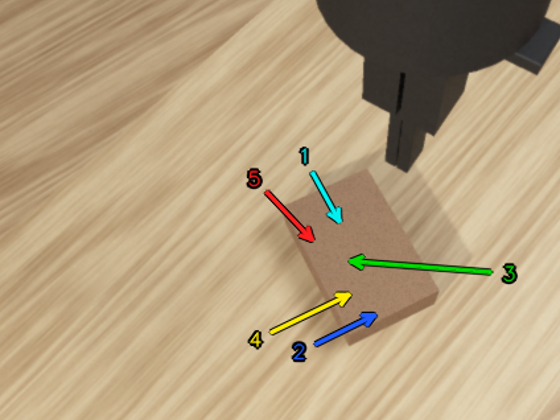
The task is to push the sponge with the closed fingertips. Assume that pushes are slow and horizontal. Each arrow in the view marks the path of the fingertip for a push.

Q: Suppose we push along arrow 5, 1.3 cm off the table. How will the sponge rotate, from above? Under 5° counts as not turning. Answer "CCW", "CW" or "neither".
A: CCW
